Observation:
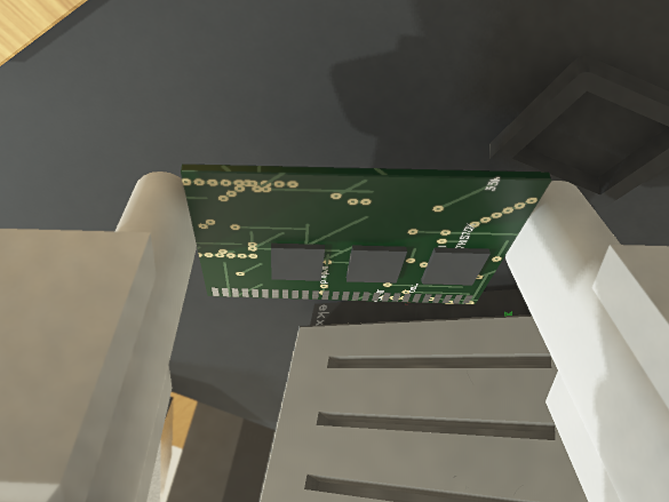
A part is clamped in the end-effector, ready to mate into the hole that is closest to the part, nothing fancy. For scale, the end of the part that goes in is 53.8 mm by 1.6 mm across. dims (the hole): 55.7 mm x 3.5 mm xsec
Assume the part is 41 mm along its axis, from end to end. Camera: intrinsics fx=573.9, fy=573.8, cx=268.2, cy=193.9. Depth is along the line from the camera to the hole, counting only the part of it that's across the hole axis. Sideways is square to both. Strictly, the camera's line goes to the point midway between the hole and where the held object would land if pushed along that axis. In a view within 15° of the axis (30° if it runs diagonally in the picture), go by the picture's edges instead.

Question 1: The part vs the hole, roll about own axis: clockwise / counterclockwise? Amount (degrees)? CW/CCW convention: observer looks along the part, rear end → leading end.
counterclockwise, 11.3°

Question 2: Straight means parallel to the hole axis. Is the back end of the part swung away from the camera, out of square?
No

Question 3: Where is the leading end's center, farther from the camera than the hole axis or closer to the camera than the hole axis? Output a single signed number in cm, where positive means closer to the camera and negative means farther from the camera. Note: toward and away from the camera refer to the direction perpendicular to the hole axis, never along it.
0.07

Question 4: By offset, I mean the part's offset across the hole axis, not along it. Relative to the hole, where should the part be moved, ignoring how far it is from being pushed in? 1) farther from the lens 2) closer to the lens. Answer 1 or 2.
1
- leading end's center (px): (340, 297)
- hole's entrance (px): (427, 361)
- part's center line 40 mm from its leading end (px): (363, 173)
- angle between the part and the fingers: 69.5°
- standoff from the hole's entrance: 3.90 cm
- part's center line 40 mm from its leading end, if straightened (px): (226, 173)
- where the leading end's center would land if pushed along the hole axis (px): (413, 377)
